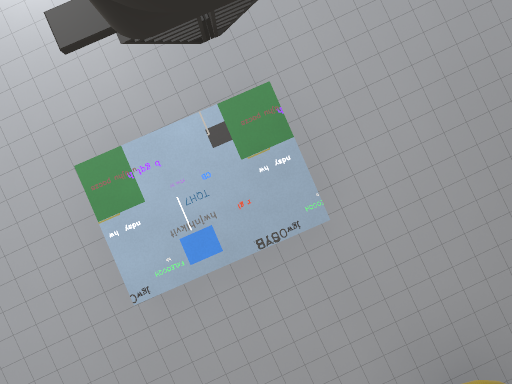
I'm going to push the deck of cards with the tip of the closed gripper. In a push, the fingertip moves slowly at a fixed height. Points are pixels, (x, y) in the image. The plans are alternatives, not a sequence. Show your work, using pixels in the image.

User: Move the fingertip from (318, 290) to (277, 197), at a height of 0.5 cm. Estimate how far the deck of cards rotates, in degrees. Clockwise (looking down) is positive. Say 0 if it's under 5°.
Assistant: Center of mass: (204, 193)
Looking along the push, its line passes 3.1 cm right of the center of mass.
Pushing on the right turns it counterclockwise.
Answer: -17

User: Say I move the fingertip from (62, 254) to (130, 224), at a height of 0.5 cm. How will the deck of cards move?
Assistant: Center of mass: (204, 193)
The line of the push goes through the center of mass.
That leaves almost no lever to turn it.
Answer: It slides along with almost no turn.

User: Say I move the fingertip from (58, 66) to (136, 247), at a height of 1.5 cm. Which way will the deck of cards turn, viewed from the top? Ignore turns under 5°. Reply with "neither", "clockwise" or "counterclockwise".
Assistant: Center of mass: (204, 193)
Looking along the push, its line passes 3.8 cm right of the center of mass.
Pushing on the right turns it counterclockwise.
Answer: counterclockwise
